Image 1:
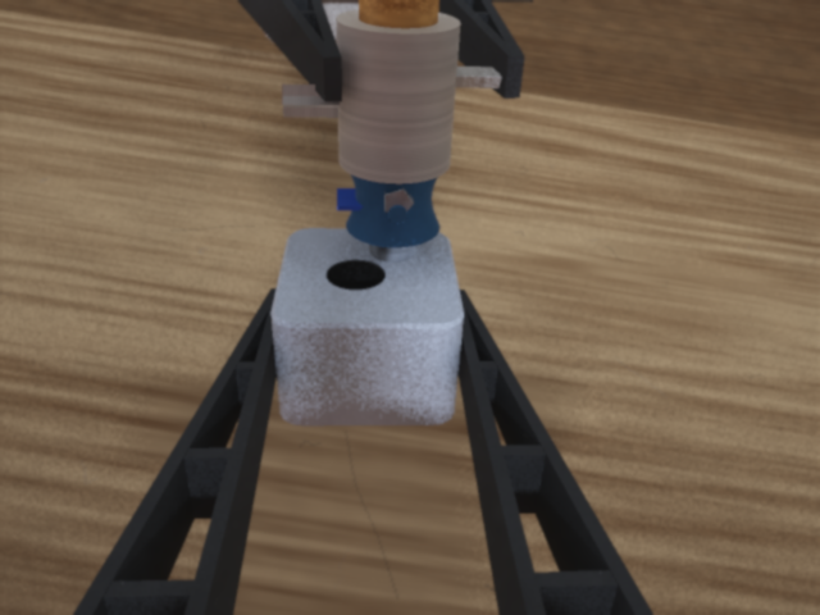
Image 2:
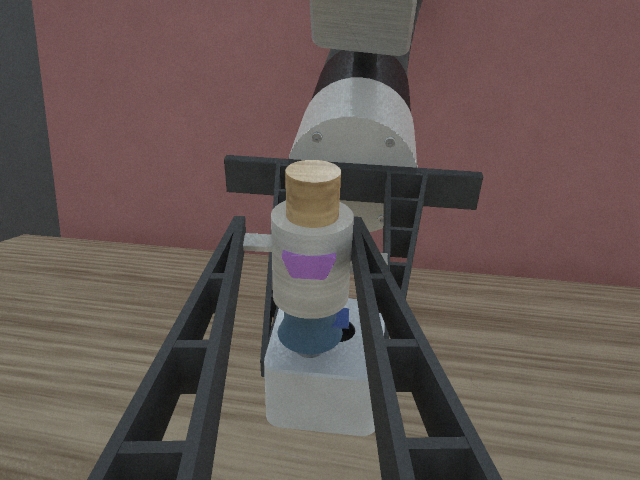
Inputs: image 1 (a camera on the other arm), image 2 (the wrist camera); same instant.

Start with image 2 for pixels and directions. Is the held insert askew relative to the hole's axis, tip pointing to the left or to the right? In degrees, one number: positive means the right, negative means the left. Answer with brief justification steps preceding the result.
Tip at (309, 347)
50 mm back along its center line: (312, 188)
If it were straight, that would be at (312, 188)
The difference has a component of 0.0 px to the left
At about 4.2 px/mm, that's 0.0 / 4.2 = 0.0 mm
Its back end leans asin(0.0 / 50) = 0° that way
=> 0

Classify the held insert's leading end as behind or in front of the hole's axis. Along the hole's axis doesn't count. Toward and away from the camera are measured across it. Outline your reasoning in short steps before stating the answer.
Image 2: tip at (309, 347), hole at (336, 329)
Image 1: tip at (392, 251), hole at (355, 274)
Let g be the gap along the axis, d the offset away from image 2's camera, and s the offset to the right in image 2
s ≈ -7.7 mm
In image 2 it looks -5.4 mm out along the axis: 0.76 g + 0.65 d + 0.02 s = -5.4
In image 1 it looks 4.6 mm out along the axis: 0.86 g - 0.51 d - 0.03 s = 4.6
Solving: g = 0.2 mm, d = -8.3 mm
=> in front
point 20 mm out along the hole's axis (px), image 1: (355, 173)
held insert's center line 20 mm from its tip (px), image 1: (394, 154)
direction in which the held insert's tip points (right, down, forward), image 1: [-0.04, 0.83, 0.55]
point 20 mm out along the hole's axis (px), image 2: (339, 274)
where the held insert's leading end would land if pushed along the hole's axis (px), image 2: (309, 347)
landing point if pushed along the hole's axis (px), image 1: (392, 251)

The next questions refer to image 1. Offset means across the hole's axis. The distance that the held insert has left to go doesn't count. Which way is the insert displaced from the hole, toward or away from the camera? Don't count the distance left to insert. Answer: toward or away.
away

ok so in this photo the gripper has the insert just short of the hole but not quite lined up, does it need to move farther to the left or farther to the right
farther to the left
